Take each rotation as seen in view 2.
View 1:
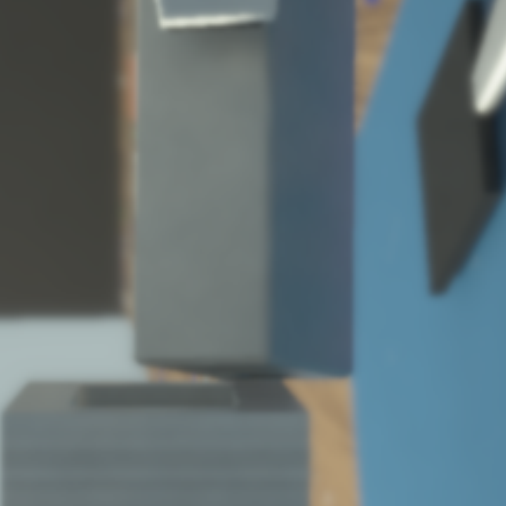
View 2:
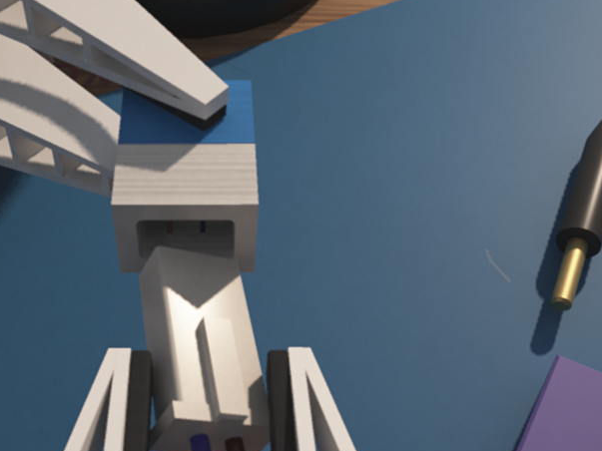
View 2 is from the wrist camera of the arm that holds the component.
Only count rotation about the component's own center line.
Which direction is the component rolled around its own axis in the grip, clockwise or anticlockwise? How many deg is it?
25 deg clockwise
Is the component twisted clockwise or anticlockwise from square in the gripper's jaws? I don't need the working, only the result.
Clockwise
